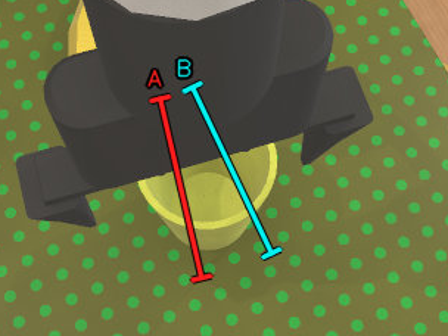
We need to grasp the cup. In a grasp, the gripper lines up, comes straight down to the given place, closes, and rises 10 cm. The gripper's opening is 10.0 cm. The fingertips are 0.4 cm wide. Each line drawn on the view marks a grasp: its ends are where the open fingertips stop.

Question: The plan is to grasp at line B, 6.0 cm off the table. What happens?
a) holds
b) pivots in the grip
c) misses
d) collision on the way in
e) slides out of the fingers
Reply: a
